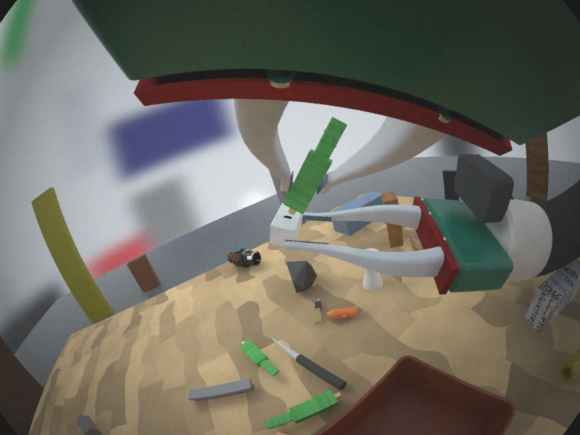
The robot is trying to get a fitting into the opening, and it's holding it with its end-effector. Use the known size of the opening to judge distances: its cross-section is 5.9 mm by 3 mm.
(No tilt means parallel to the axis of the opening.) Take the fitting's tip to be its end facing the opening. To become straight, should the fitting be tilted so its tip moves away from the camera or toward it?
It should be tilted so its tip moves toward the camera.
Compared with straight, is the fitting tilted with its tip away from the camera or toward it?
It's tilted with its tip away from the camera.
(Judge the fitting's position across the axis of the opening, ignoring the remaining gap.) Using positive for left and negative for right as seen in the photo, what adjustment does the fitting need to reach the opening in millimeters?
+1.9 mm
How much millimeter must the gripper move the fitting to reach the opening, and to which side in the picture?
1.9 mm to the left
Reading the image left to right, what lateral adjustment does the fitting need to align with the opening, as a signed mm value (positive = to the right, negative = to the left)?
-1.9 mm
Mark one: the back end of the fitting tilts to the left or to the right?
right
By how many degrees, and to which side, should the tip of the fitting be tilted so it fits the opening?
18° to the right
